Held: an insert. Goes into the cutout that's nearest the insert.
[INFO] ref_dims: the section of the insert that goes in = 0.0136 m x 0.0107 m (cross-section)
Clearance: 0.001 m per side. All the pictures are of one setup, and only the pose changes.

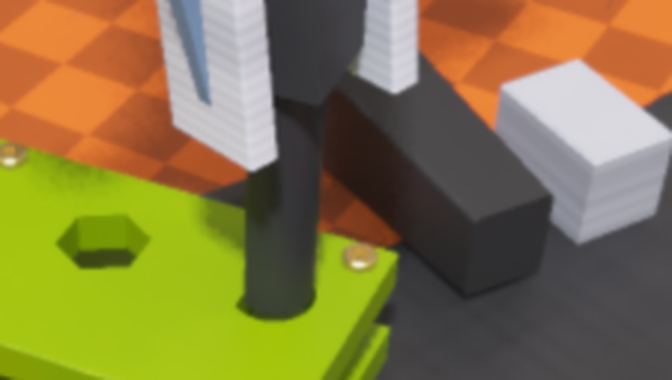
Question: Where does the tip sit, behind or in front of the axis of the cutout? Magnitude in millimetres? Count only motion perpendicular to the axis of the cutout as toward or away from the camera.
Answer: 0 mm
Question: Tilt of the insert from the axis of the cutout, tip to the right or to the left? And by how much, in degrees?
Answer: 0°
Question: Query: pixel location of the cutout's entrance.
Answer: [273, 293]
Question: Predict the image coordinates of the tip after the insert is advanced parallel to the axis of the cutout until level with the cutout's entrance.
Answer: [276, 291]
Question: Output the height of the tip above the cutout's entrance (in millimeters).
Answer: 0

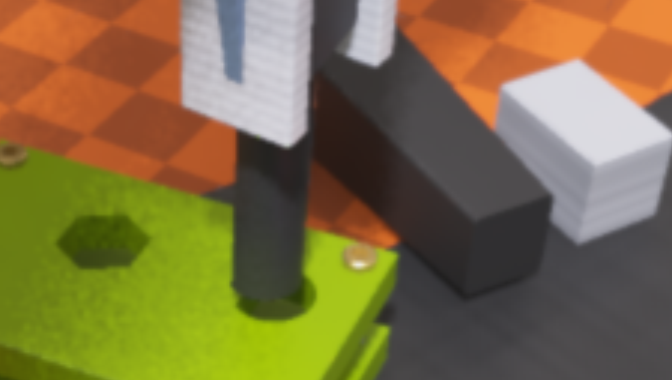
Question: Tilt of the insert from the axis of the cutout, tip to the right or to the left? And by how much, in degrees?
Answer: 1° left
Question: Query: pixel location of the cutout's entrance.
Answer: [273, 293]
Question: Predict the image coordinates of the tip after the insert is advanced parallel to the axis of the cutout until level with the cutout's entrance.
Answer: [263, 292]
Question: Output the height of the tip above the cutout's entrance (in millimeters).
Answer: 3

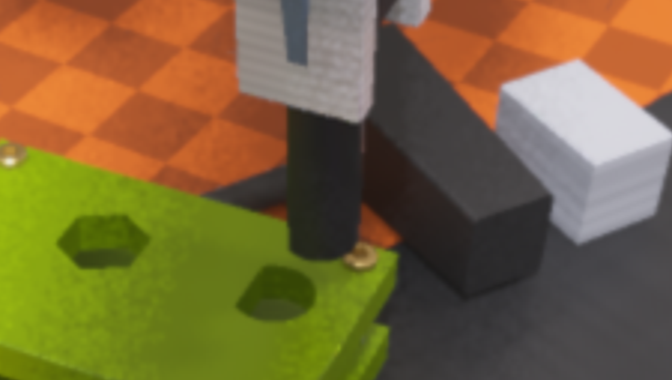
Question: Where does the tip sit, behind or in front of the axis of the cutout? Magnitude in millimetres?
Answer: 3 mm behind
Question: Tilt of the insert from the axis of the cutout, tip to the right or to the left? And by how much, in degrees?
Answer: 2° right
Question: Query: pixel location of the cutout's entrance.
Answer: [273, 293]
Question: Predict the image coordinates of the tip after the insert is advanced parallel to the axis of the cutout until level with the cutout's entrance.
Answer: [317, 282]
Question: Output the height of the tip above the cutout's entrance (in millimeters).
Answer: 10
